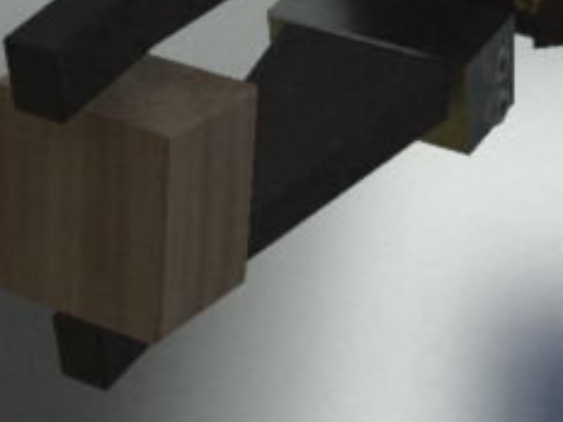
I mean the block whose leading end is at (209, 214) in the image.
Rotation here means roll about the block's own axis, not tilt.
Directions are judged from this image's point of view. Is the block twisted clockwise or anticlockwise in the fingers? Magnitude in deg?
clockwise, 14°
